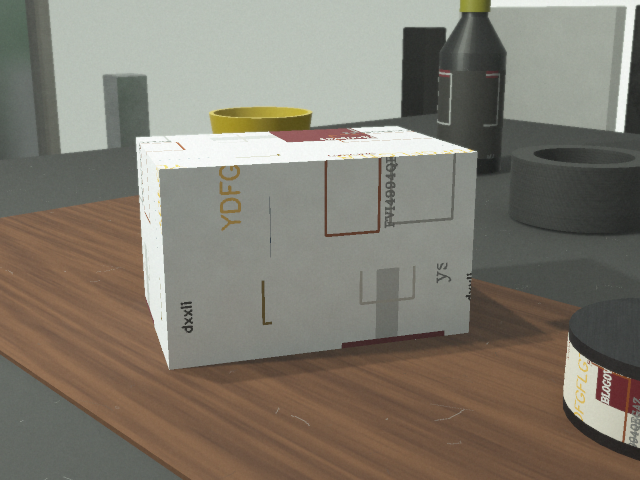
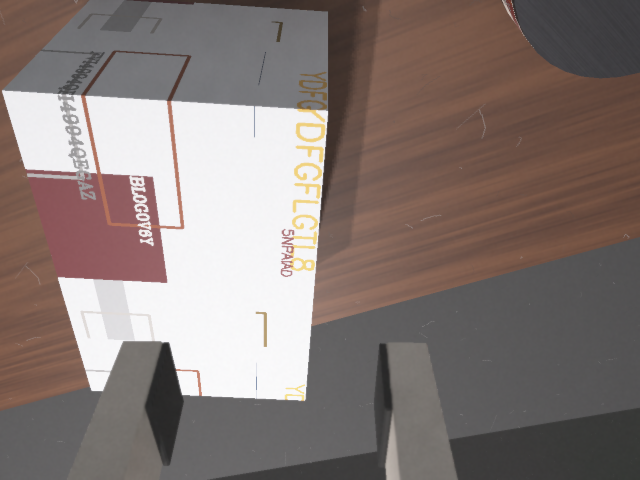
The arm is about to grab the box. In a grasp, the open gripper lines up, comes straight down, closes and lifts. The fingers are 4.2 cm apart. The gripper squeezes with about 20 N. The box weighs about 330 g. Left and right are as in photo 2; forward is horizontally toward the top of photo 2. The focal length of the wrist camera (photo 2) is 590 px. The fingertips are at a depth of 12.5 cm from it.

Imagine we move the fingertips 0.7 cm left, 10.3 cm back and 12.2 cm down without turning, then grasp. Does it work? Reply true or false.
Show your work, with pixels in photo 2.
Open fingertips: (245, 301) and (333, 302)
Their height above the table: 5.6 cm
Way in: a finger hits the box at (238, 372).
Answer: false
